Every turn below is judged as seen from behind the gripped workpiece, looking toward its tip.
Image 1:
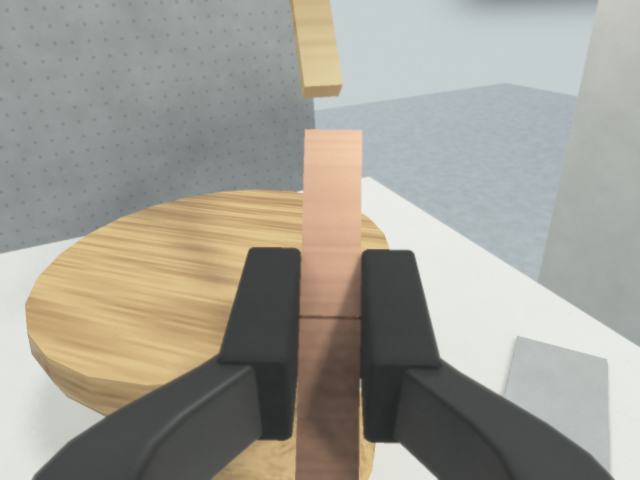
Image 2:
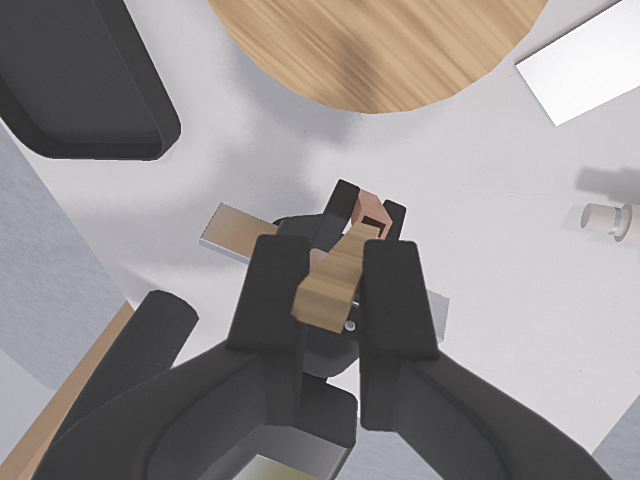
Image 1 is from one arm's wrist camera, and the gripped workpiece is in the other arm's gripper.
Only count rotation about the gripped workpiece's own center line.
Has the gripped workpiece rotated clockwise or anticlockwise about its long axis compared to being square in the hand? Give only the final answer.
Clockwise
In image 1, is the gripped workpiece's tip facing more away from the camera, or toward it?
Toward
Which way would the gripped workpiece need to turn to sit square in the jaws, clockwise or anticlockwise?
Anticlockwise
